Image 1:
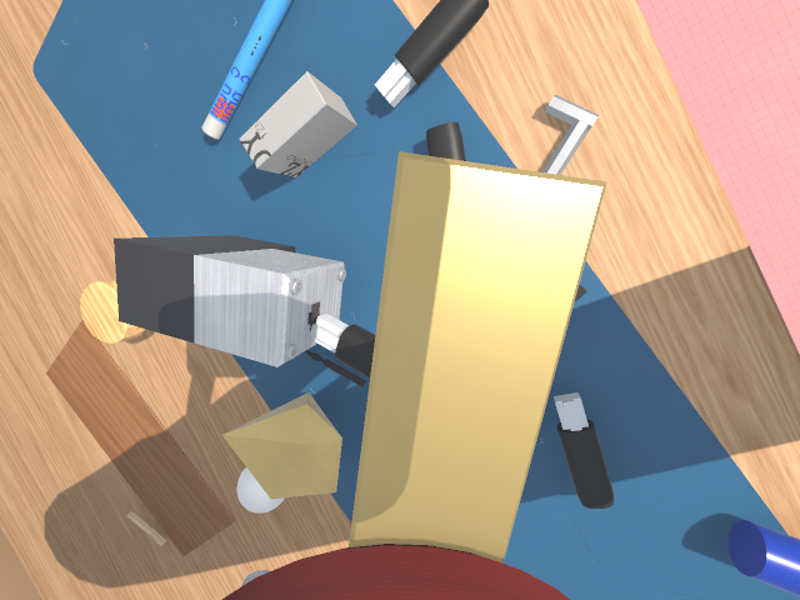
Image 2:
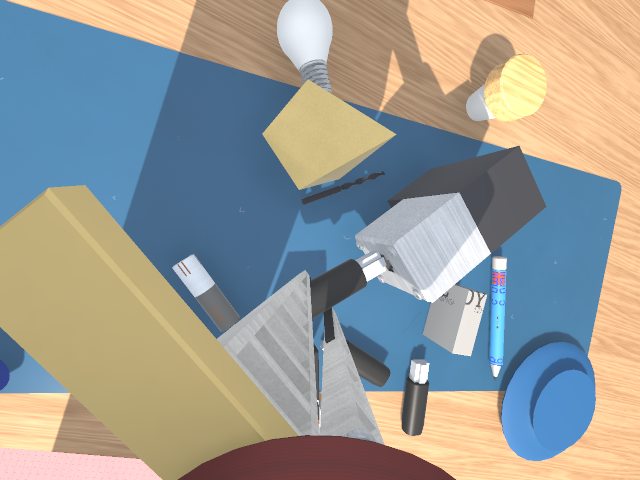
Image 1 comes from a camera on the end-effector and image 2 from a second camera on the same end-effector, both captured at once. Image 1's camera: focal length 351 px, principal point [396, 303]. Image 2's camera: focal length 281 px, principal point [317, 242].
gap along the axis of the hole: 2.7 mm
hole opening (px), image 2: [386, 263]
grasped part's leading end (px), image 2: [379, 260]
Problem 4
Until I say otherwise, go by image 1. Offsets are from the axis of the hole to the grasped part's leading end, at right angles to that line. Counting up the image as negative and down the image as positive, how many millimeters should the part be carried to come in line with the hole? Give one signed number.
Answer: -4.1 mm
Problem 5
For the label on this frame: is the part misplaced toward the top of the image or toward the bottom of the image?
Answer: Bottom
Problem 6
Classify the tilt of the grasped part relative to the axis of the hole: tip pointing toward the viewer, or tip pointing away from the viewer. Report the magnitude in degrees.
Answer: away, 3°
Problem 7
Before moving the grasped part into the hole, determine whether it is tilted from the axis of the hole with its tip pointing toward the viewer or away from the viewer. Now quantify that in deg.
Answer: away, 3°
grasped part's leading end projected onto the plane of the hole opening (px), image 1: [313, 325]
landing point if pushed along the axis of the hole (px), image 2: [383, 257]
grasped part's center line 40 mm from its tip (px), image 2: [319, 294]
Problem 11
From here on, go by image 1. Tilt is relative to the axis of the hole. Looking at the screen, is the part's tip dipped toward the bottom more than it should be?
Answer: No
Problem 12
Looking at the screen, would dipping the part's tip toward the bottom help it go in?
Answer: Yes
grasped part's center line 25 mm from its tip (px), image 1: [364, 351]
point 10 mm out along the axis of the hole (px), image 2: [372, 273]
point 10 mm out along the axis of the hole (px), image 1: [335, 320]
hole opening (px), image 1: [315, 315]
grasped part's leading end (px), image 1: [318, 326]
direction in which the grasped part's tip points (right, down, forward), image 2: [0.85, -0.42, 0.33]
